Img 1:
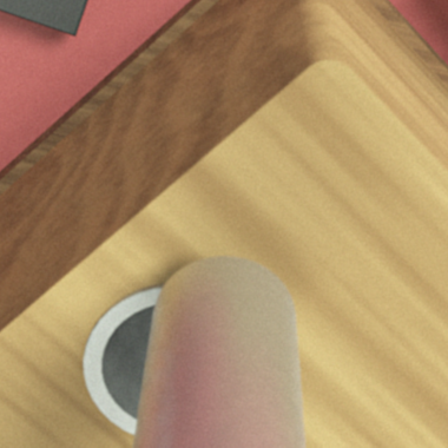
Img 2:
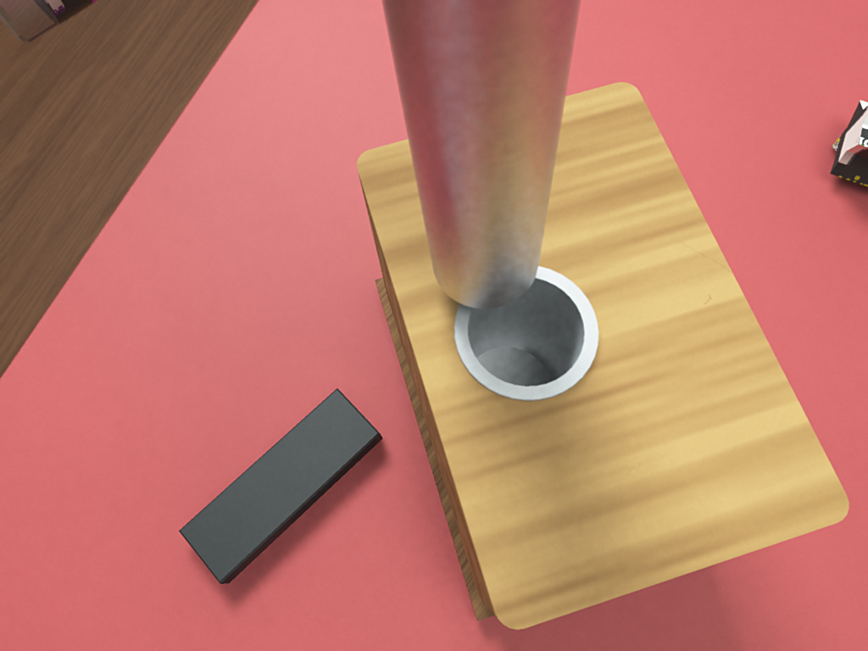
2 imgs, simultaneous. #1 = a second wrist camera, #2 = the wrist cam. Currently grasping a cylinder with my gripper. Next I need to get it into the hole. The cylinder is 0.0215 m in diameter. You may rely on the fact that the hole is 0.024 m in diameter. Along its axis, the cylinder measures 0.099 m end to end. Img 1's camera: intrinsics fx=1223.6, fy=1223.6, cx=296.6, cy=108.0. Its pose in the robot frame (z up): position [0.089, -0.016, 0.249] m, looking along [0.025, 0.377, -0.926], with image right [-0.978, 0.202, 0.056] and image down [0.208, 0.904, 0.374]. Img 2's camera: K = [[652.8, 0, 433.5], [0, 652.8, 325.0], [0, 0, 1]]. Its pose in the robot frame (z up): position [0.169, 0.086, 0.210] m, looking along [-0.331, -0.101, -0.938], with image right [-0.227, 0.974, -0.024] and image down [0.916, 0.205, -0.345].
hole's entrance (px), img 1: [176, 367]
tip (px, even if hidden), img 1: [224, 315]
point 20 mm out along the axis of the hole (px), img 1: [172, 446]
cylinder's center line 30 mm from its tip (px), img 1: [220, 428]
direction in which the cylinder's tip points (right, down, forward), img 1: [-0.04, -0.32, 0.95]
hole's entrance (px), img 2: [526, 329]
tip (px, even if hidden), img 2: [485, 262]
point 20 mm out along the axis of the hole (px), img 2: [538, 291]
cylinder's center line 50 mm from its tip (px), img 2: [482, 97]
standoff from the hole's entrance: 6 mm
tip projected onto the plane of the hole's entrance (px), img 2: [483, 274]
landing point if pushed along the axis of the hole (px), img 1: [224, 296]
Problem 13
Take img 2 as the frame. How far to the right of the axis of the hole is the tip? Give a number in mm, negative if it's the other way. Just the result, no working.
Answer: -11
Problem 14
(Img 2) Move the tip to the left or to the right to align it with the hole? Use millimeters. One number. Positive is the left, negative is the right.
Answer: -11
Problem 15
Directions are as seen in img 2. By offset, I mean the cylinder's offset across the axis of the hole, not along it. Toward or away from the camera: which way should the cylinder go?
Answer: Toward the camera
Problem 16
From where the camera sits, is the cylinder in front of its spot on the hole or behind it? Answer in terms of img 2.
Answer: behind
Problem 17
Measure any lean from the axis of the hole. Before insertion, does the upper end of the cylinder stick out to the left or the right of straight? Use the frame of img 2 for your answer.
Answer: left
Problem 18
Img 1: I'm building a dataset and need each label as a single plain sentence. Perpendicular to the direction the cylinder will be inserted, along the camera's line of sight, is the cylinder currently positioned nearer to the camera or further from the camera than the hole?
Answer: It is positioned nearer to the camera.
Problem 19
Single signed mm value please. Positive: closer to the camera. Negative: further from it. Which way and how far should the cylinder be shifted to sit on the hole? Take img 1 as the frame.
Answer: -13
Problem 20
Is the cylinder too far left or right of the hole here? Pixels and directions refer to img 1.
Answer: right
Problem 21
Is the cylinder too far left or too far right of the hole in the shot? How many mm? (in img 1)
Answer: Right, 7 mm
